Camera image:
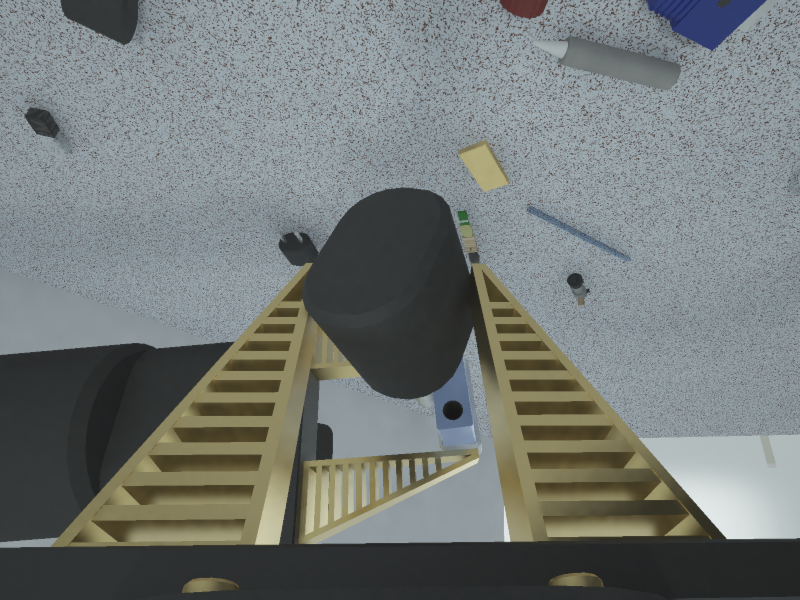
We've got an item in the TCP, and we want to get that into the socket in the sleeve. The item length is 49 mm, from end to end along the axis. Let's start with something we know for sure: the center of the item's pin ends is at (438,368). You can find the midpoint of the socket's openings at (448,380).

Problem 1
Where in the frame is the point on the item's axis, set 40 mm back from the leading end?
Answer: (389,275)
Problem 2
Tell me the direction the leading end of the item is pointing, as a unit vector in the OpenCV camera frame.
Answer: [0.31, 0.59, 0.75]
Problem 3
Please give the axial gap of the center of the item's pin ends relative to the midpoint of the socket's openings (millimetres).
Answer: 16 mm
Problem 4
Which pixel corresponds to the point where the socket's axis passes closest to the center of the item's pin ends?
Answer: (443,358)
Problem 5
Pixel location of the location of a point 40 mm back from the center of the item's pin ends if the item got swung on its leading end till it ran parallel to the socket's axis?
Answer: (414,286)
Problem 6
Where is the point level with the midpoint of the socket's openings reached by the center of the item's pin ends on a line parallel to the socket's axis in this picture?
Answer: (444,389)
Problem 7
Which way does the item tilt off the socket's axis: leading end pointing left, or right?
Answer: right
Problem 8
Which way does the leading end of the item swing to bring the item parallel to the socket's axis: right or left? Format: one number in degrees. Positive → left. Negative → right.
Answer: 6
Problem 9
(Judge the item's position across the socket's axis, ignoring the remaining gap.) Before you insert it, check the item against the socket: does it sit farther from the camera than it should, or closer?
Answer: Closer
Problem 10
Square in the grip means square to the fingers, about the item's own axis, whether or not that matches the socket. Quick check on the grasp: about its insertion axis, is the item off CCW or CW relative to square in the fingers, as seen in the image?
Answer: CW
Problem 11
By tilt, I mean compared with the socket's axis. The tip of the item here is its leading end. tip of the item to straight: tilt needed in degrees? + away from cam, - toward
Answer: +7°
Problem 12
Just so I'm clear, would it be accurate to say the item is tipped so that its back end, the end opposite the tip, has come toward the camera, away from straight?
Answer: No
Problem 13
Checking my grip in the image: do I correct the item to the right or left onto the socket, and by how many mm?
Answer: Right, 2 mm
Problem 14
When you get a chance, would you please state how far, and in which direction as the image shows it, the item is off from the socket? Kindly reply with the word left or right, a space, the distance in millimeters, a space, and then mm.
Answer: left 2 mm
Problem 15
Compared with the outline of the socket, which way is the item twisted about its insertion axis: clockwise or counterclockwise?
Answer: It's twisted clockwise.
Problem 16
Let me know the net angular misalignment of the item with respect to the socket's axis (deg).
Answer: 9 degrees
